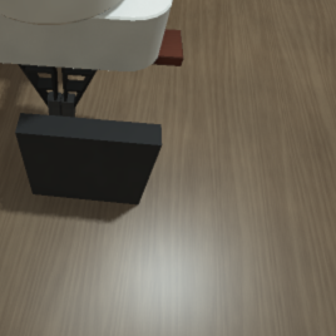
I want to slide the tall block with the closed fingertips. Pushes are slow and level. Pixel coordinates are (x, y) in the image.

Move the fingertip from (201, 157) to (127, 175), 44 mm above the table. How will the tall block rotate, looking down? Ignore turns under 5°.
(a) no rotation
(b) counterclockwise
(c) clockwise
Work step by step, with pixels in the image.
In the image, it goes mostly left.
The center of mass is at (86, 164). Projected to the push's height, it's at (87, 156).
The push's line passes below the center of mass.
Pushing left, below the center of mass, turns it clockwise.
Answer: c
